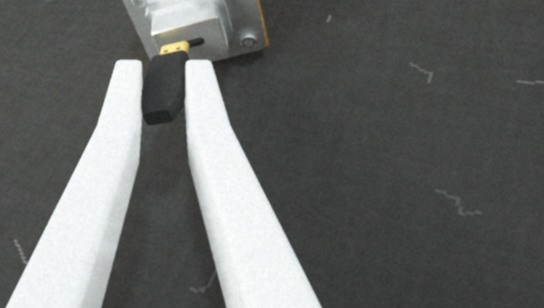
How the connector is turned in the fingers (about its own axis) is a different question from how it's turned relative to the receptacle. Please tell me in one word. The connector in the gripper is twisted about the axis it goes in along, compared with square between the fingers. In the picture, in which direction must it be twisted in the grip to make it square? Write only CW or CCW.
CW
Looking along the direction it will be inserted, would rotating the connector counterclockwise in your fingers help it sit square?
No
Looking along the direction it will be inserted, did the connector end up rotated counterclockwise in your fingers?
Yes
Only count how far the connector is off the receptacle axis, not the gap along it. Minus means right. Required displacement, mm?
-4 mm
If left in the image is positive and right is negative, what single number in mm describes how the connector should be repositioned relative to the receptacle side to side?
-4 mm
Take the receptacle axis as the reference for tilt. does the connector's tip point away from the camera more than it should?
yes
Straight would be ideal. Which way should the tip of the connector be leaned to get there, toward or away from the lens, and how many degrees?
Toward the lens, 4.3°
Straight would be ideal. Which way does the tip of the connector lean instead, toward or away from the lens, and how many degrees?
Away from the lens, 4.3°
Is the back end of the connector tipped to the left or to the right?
left
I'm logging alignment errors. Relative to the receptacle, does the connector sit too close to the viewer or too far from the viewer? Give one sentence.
It sits too close to the viewer.
